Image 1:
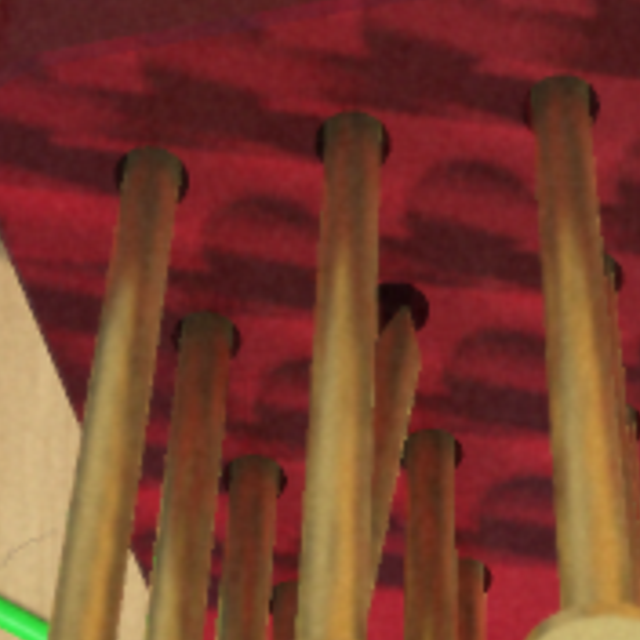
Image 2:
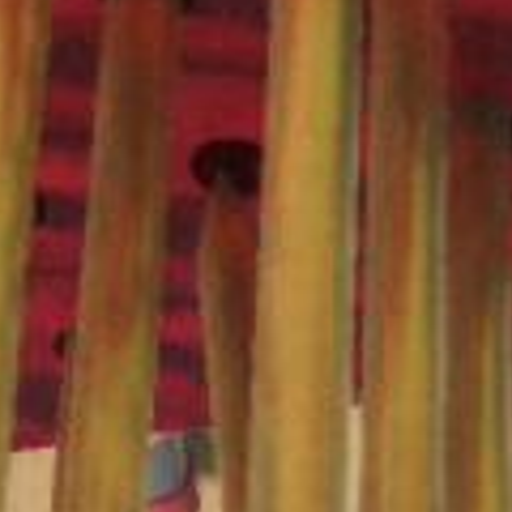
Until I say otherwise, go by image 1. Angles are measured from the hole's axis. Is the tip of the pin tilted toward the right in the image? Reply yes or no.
yes

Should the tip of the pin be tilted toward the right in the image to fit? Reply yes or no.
no

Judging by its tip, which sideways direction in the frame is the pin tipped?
Right

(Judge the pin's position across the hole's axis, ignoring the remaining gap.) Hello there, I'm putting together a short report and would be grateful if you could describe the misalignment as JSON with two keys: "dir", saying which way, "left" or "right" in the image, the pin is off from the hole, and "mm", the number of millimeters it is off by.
{"dir": "right", "mm": 0.8}
